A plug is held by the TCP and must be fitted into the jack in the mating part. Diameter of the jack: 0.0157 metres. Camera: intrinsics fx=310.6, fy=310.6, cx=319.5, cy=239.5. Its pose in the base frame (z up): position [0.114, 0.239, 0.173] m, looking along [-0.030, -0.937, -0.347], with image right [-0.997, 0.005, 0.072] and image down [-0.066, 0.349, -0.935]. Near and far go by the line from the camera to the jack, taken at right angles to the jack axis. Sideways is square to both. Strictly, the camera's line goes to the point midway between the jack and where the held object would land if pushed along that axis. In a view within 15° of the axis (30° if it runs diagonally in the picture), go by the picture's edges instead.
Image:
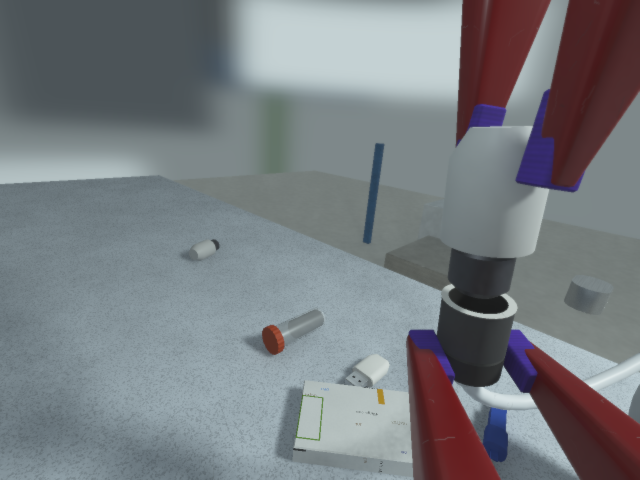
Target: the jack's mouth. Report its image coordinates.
[477, 298]
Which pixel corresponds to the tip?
[476, 288]
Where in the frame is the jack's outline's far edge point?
[479, 287]
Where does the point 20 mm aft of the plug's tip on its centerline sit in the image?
[488, 219]
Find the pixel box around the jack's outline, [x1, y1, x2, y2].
[448, 285, 508, 314]
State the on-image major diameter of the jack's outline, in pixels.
61 px
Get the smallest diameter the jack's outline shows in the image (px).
25 px
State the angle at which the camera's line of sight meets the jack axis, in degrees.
62°
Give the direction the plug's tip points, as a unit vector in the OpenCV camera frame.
[0.02, 0.94, 0.35]
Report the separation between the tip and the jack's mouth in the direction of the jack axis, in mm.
5 mm
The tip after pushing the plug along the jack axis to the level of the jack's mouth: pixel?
[473, 304]
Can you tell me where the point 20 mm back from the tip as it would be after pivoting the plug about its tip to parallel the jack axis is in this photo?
[488, 219]
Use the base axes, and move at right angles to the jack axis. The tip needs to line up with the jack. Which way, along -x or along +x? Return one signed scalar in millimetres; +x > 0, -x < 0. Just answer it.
-2
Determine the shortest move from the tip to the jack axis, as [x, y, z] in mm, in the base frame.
[-2.4, -2.8, 0.2]
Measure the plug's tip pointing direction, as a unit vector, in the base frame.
[-0.09, 0.00, -1.00]
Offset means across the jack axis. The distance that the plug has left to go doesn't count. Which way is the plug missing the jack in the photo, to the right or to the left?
It's missing it to the left.
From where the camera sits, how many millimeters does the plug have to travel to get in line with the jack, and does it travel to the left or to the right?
1 mm, to the right
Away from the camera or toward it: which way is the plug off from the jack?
toward
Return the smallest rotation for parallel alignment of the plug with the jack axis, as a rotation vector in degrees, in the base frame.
[0, 0, 0]
